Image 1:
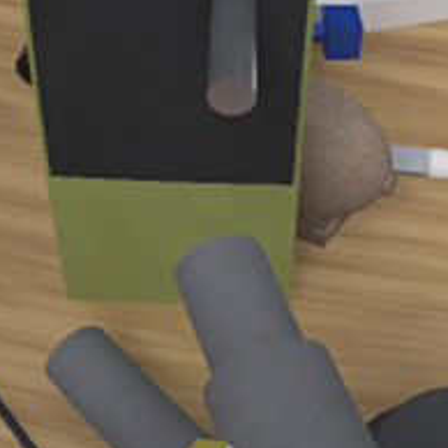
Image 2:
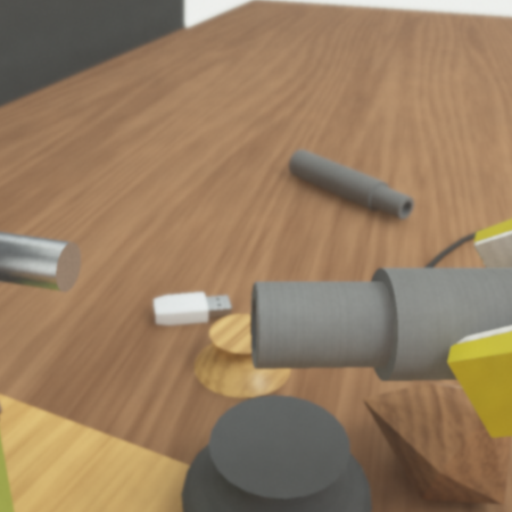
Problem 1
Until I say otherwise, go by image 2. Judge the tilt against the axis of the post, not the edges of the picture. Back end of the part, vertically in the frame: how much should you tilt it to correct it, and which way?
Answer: 9°, down
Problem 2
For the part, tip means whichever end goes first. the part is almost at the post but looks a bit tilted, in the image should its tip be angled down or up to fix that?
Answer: its tip should be angled up.
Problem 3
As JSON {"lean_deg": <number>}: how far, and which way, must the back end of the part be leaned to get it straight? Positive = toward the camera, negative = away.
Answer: {"lean_deg": 16}
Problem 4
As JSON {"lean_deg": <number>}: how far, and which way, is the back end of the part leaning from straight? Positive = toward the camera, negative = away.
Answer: {"lean_deg": -16}
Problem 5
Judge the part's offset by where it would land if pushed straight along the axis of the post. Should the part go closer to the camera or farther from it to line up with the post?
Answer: Closer
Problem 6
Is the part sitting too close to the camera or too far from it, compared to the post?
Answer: Too far
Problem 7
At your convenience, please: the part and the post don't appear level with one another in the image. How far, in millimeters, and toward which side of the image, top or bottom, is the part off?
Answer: Toward the bottom, 5.5 mm
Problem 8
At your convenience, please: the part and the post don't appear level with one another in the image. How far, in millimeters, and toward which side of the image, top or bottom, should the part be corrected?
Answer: Toward the top, 5.5 mm
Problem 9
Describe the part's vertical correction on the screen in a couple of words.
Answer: Move it up
